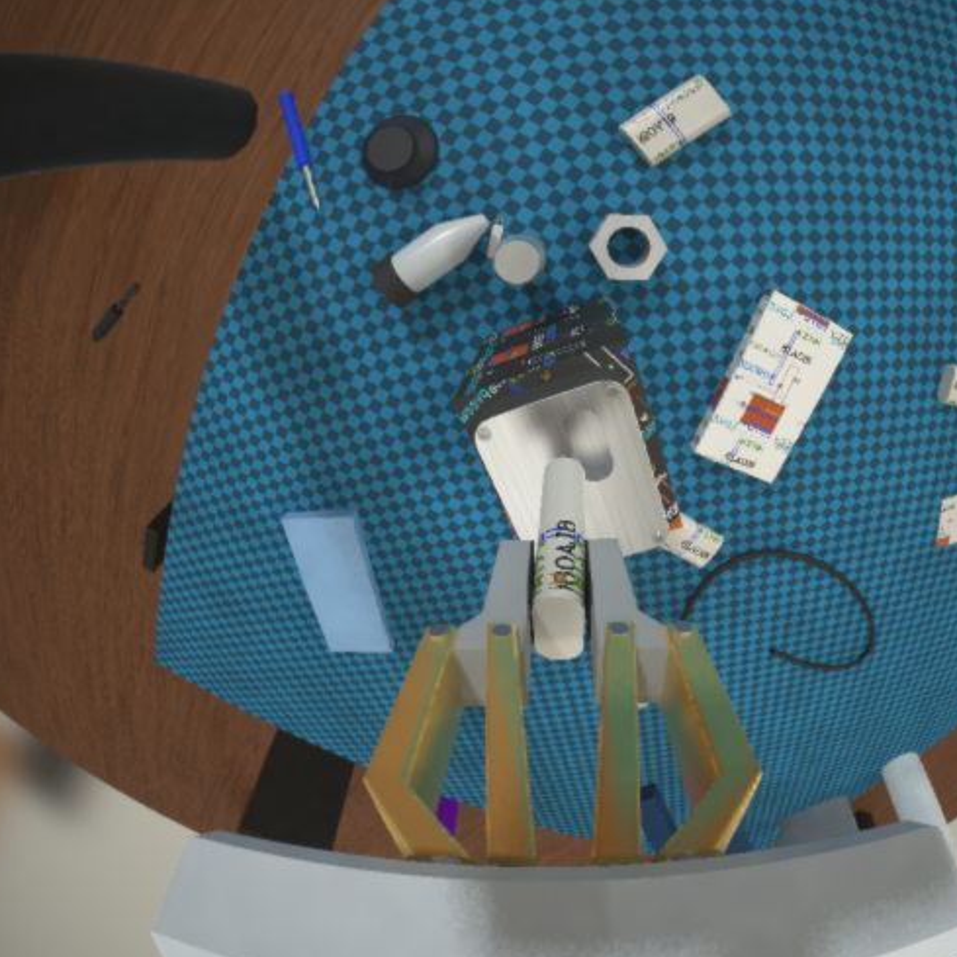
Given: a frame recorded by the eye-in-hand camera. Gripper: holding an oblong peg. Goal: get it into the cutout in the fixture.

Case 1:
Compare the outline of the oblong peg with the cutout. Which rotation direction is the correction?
Counterclockwise

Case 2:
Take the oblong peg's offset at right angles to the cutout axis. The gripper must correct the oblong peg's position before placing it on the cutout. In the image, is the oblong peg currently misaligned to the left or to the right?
To the left

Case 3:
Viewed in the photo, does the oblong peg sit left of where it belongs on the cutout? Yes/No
Yes

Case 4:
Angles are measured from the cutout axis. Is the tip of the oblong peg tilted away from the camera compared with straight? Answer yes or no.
no

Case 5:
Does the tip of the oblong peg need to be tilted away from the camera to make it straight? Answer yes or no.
yes

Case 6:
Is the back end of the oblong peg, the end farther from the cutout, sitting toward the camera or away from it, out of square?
Away from it

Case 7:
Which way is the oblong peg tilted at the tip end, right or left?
Right

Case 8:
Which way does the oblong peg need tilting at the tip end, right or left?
Left

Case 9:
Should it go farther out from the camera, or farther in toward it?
Farther in toward the camera, 4.4 mm.

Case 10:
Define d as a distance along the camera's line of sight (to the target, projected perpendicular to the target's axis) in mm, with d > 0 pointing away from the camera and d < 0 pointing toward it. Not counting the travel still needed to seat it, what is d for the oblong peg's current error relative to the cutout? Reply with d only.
4.4

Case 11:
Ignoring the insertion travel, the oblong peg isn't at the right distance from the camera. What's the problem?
It's too far from the camera.
